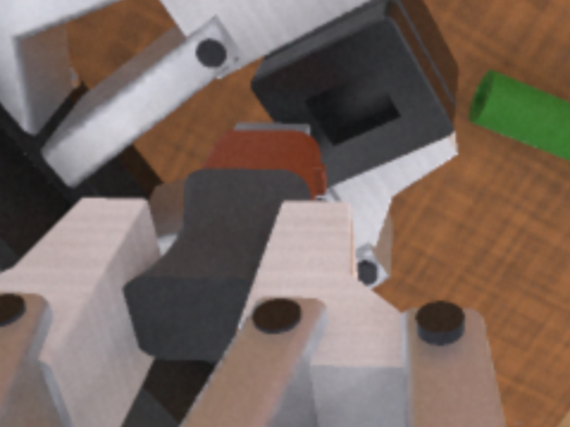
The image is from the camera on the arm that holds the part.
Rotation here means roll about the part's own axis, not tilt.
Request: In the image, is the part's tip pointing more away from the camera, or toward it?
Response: away
